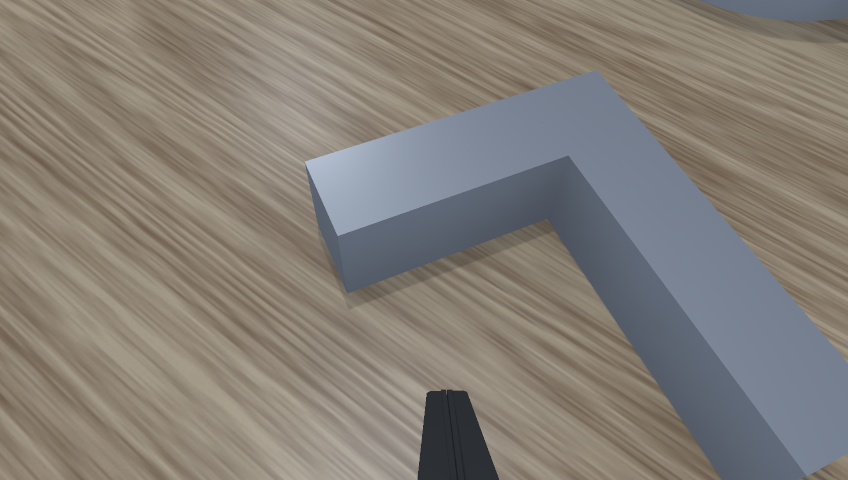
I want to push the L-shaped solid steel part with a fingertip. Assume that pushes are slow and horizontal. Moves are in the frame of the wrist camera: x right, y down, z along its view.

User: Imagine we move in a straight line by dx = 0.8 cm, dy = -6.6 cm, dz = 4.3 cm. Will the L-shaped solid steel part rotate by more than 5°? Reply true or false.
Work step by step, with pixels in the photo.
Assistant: The push goes from [446, 398] to [469, 140].
In the photo, it goes mostly up.
The center of mass is at [575, 236]. Projected to the push's height, it's at [583, 215].
The push's line passes left of the center of mass.
Pushing up, left of the center of mass, turns it clockwise.
Answer: true

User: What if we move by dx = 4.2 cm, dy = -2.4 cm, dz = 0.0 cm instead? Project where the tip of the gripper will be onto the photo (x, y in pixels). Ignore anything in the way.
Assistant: [630, 295]

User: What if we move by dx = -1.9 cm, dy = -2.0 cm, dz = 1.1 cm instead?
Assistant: [368, 305]

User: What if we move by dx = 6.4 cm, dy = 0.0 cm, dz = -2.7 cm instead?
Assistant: [802, 436]
